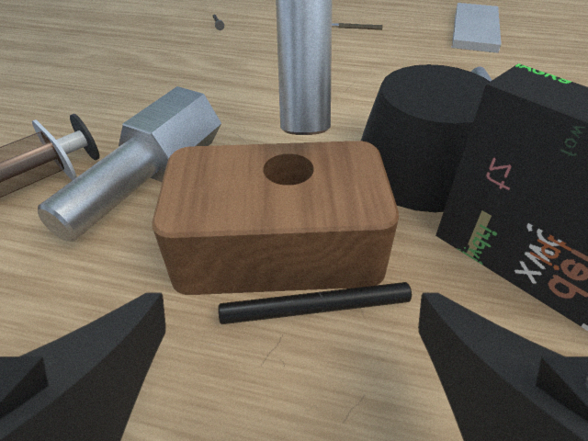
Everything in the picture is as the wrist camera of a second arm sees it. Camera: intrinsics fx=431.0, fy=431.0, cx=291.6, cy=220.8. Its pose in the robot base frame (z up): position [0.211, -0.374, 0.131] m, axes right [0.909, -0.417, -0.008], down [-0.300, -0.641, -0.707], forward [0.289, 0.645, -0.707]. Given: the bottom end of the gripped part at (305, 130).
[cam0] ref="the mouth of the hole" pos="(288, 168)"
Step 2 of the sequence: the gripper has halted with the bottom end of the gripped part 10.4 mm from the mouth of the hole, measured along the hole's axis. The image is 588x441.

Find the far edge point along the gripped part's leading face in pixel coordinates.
(305, 125)

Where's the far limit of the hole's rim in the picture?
(288, 153)

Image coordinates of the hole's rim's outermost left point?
(263, 168)

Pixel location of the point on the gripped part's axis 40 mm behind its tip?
(303, 8)

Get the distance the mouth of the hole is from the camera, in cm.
16.0 cm

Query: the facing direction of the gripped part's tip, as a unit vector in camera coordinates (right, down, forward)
[0.03, 0.91, 0.42]

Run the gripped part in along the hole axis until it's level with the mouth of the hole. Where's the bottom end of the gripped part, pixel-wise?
(305, 153)

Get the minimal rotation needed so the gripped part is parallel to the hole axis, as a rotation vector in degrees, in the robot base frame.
[19, -8, 0]

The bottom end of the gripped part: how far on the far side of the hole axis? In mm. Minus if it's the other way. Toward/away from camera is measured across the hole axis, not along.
10

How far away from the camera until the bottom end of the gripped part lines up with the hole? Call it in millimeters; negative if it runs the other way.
-10

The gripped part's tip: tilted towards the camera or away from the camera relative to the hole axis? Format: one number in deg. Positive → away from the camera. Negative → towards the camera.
-20

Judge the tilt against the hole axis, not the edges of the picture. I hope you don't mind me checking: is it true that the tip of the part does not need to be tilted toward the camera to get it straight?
Yes

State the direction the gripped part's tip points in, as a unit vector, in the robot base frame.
[-0.13, -0.33, -0.94]

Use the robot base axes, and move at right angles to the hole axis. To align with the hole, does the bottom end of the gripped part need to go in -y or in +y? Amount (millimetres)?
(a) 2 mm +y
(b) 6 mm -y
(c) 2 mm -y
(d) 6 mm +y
b

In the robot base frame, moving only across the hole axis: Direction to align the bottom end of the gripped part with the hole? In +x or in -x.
-x

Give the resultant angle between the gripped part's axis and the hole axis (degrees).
21°
